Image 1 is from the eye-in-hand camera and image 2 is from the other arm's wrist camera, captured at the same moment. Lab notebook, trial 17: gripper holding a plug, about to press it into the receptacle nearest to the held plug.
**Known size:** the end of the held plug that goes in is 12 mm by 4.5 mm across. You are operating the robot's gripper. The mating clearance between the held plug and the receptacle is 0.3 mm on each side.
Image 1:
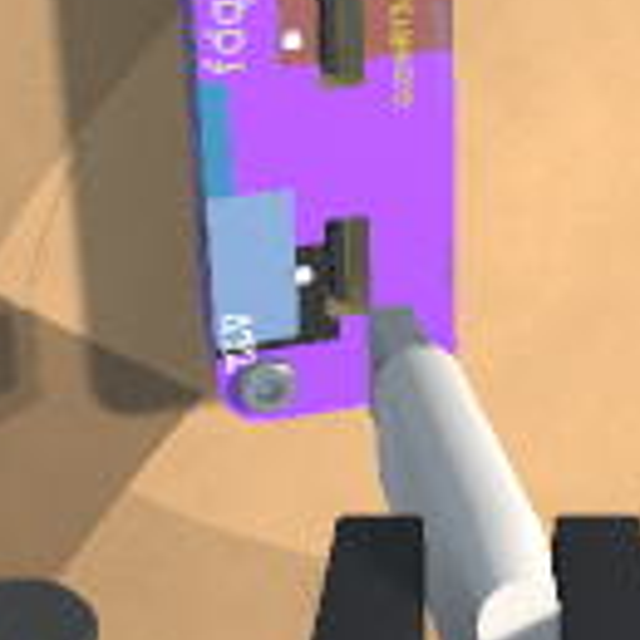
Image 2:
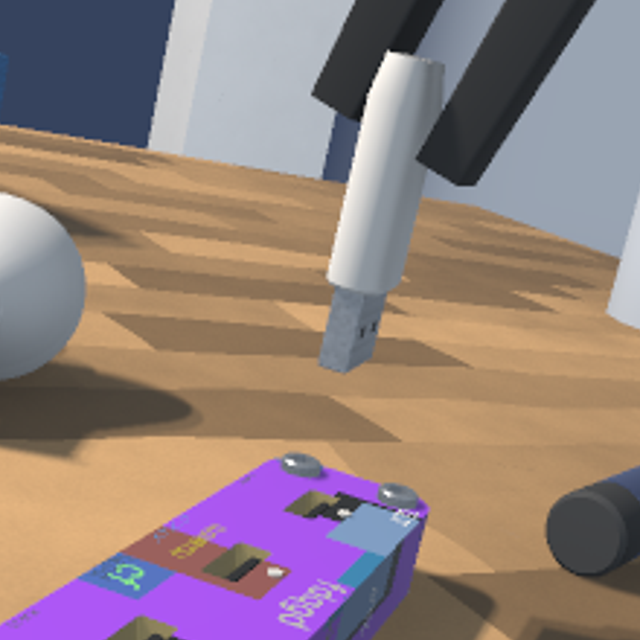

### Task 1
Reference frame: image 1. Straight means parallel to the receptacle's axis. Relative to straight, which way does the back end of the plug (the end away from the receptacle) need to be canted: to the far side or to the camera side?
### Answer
Far side
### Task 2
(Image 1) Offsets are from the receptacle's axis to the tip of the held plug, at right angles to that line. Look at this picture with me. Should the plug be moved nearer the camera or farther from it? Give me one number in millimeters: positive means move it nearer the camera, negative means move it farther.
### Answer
-2.6 mm
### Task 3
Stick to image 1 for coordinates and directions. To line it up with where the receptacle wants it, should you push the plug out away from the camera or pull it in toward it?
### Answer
Push out
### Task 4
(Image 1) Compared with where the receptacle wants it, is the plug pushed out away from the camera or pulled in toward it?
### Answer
Pulled in
